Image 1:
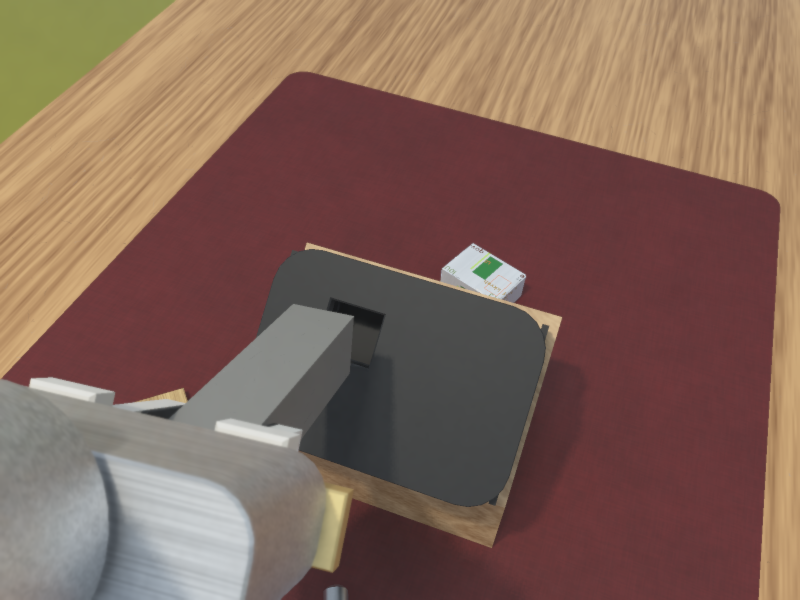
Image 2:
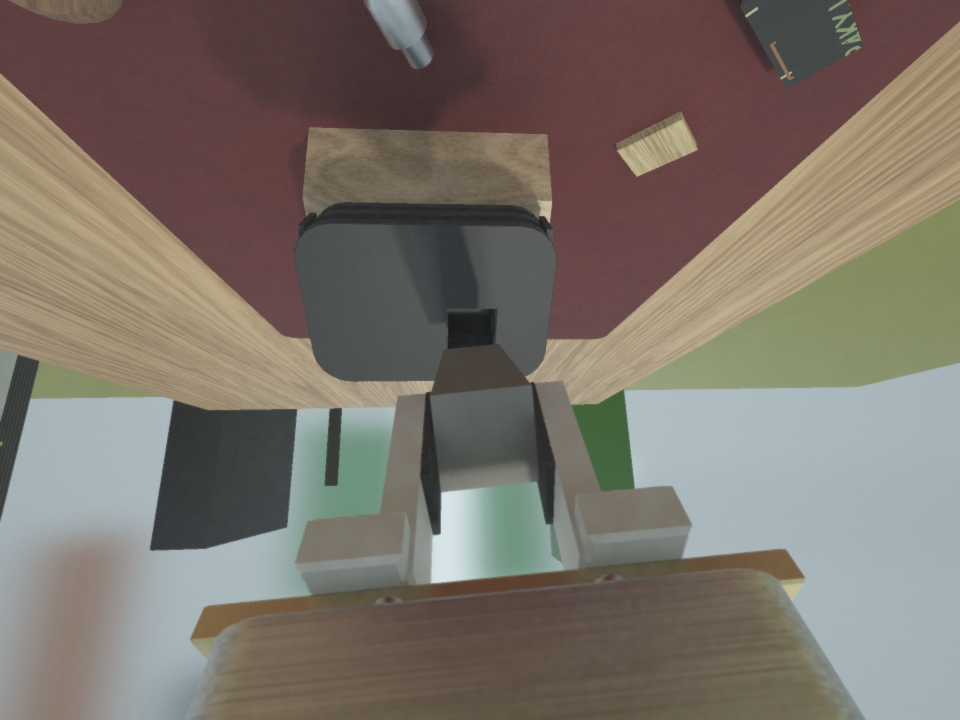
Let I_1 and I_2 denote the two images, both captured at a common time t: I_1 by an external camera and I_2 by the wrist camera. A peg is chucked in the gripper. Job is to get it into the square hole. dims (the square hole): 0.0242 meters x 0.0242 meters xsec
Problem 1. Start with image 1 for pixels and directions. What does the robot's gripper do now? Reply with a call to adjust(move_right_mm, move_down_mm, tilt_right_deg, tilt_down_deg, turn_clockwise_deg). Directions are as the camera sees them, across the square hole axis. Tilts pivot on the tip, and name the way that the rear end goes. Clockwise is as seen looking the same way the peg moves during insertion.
adjust(0.1, -2.0, 6, -24, 6)
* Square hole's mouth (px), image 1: [349, 334]
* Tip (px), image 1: [321, 338]
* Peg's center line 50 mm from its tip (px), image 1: [264, 403]
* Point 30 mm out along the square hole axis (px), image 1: [330, 333]
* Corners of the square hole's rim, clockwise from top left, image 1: [331, 299], [383, 315], [367, 369], [315, 353]
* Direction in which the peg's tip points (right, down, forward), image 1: [0.27, -0.36, 0.89]
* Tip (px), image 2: [474, 373]
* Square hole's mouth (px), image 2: [471, 331]
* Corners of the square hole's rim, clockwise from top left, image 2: [447, 309], [496, 309], [493, 351], [447, 351]
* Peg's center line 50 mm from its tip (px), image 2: [478, 400]
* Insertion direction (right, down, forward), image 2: [-0.06, -0.54, 0.84]
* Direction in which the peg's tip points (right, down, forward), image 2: [-0.05, -0.14, 0.99]
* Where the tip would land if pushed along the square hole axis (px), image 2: [470, 327]
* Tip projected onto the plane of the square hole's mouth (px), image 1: [349, 339]
